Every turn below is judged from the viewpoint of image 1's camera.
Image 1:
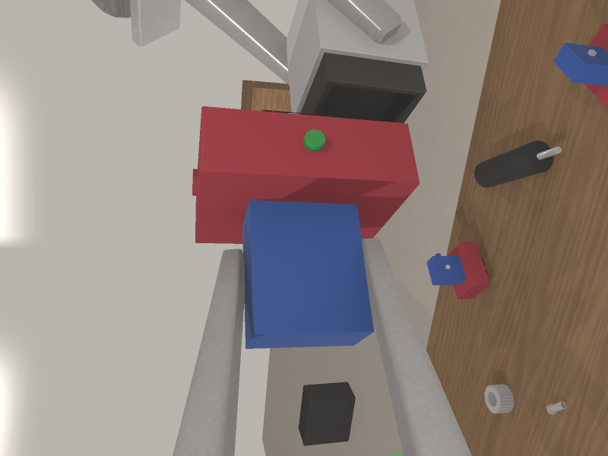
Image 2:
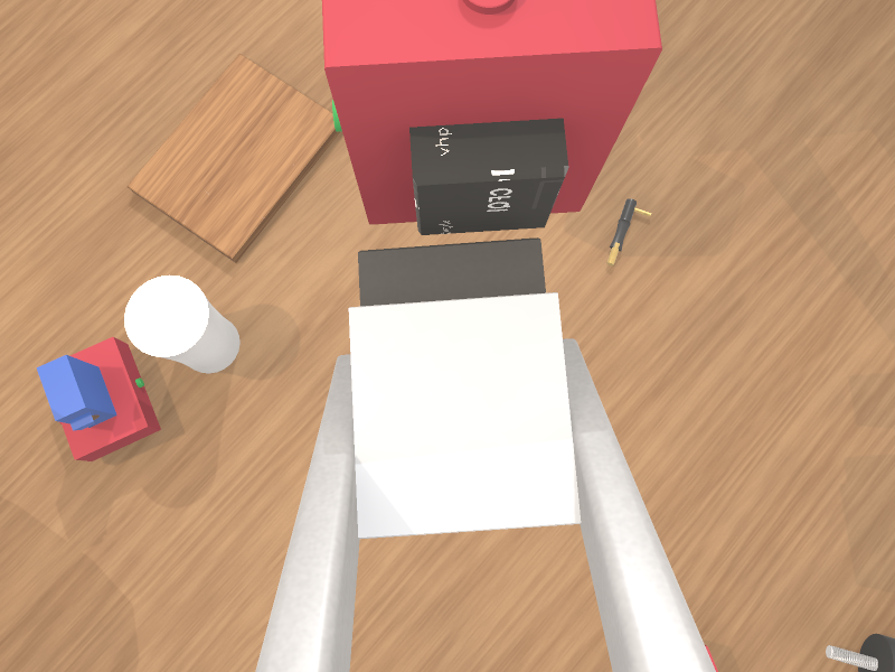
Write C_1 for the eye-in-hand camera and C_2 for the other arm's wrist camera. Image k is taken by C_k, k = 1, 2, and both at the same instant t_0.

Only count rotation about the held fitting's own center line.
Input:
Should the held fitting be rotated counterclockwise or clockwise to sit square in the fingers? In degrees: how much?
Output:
counterclockwise, 15 deg
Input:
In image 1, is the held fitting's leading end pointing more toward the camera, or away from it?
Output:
away
